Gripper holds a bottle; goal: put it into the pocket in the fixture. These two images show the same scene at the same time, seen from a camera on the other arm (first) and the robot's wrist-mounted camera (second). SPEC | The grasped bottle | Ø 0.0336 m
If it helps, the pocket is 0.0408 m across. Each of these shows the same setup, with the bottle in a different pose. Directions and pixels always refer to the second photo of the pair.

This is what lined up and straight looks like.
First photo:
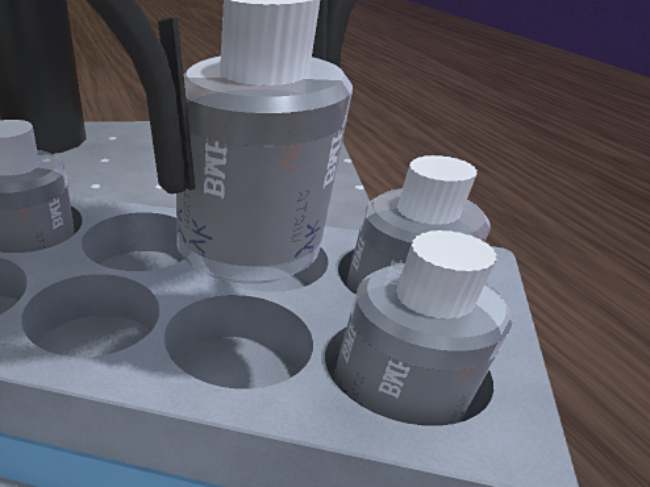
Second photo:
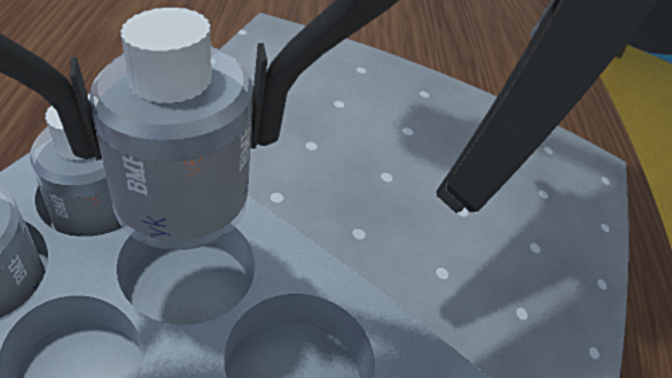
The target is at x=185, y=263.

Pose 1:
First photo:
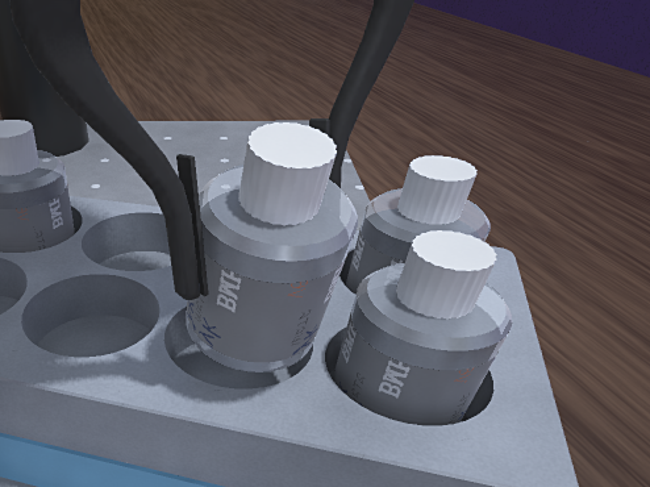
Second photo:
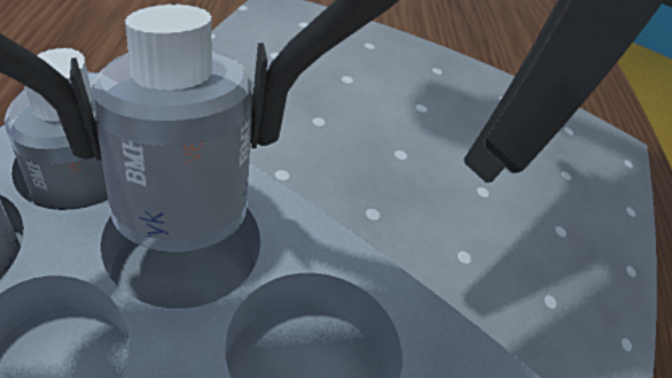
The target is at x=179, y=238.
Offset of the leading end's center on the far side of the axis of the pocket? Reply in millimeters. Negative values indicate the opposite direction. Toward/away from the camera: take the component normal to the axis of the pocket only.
4.2
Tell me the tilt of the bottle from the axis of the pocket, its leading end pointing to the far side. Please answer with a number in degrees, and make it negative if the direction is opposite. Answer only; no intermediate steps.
-9

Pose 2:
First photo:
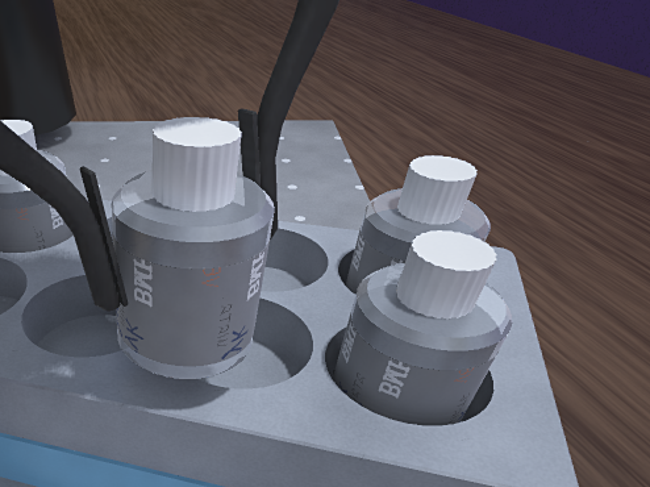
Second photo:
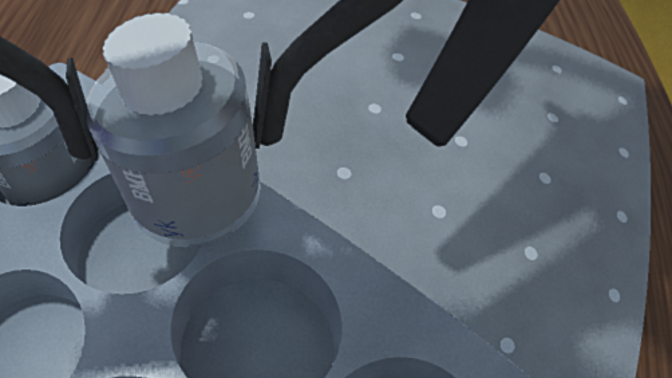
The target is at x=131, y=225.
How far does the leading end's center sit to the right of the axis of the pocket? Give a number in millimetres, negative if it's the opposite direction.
18.4
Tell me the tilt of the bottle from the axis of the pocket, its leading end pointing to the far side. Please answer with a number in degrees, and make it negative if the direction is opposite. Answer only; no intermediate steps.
-1

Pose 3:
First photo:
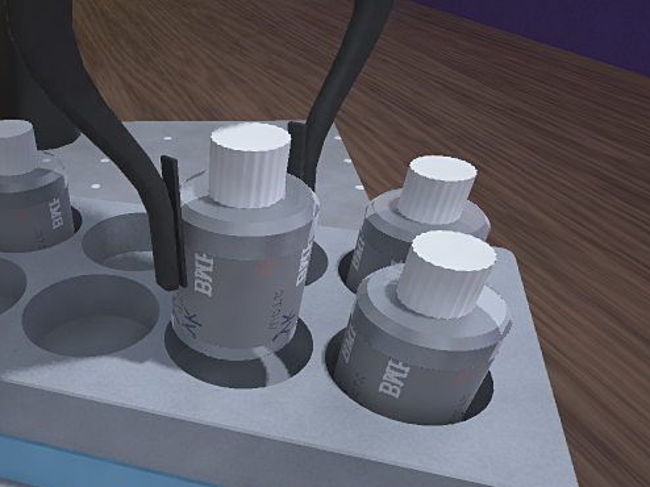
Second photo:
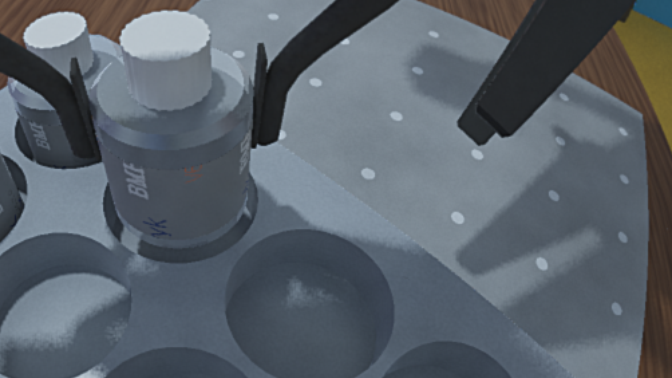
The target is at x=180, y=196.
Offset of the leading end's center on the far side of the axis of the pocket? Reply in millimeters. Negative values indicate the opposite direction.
-2.4
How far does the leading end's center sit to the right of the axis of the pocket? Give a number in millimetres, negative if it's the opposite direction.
0.2
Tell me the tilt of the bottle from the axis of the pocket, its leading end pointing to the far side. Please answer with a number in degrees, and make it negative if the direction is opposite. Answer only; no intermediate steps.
0
